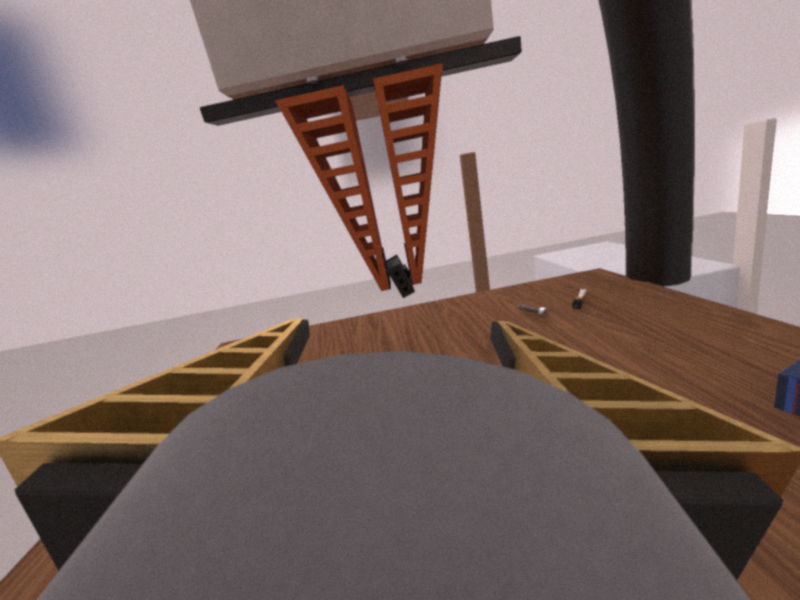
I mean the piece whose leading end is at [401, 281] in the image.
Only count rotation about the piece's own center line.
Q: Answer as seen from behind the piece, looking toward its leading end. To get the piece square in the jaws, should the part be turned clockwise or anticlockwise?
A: anticlockwise
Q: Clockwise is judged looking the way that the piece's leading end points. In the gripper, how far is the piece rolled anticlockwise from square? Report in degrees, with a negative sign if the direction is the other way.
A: -18
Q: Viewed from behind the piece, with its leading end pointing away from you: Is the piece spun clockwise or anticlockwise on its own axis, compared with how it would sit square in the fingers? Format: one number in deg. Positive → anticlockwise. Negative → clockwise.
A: -18
